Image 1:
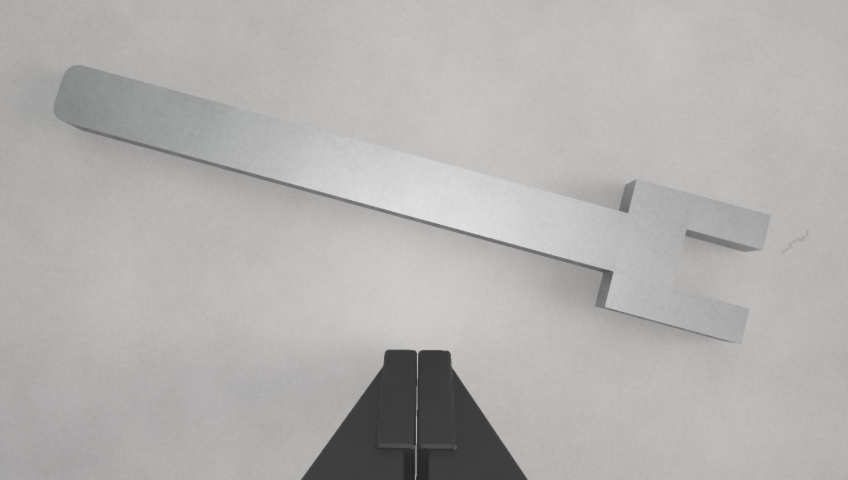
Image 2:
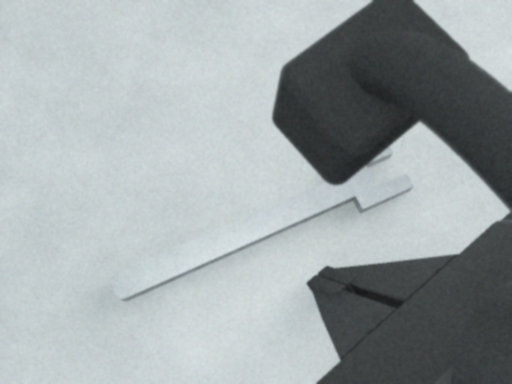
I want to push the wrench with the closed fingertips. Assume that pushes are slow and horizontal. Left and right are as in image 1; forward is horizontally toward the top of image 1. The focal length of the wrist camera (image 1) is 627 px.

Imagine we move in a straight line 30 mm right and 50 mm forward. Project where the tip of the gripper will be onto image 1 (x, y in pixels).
(546, 159)

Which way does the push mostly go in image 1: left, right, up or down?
up

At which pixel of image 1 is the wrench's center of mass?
(436, 195)

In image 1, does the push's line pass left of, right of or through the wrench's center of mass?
Right of it

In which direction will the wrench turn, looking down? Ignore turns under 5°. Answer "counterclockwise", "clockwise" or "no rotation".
counterclockwise

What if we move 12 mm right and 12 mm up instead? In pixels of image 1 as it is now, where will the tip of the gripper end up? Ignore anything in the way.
(476, 383)
